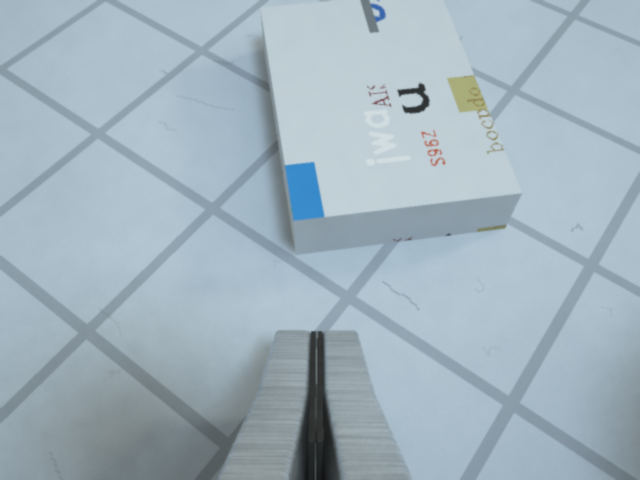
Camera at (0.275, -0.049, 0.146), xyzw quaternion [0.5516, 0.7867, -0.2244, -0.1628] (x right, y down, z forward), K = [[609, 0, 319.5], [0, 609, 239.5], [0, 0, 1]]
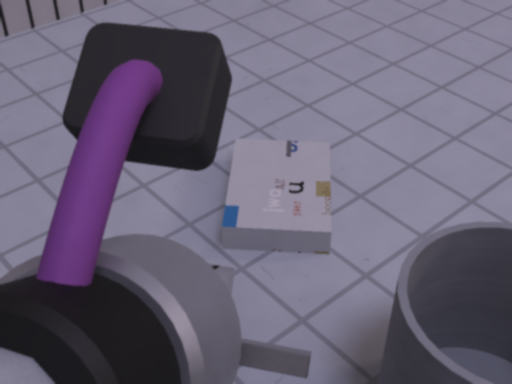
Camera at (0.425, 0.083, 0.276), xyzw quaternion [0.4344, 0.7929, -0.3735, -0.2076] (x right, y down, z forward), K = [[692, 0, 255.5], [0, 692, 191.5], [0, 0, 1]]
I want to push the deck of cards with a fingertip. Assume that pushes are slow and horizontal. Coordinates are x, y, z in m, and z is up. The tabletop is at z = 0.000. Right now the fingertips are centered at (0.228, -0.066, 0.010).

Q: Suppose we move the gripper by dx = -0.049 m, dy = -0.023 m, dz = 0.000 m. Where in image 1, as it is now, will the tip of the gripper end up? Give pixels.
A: (299, 187)

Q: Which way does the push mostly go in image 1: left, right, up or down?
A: up

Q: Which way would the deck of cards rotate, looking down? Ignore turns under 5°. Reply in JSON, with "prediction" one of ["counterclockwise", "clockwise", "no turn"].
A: {"prediction": "clockwise"}
